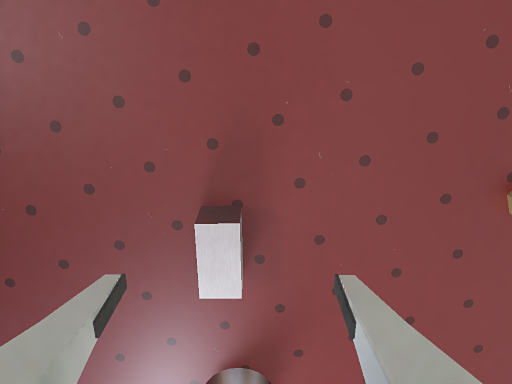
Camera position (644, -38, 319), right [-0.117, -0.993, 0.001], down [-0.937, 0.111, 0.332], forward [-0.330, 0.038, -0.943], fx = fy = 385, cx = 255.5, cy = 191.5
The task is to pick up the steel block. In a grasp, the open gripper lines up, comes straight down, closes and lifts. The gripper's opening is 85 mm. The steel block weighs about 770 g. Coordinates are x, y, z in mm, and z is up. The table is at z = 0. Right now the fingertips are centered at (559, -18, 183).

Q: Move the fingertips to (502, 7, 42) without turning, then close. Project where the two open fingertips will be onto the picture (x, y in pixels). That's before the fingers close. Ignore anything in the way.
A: (167, 248) and (272, 249)

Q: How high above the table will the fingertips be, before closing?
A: 42 mm

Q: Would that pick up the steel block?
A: No.
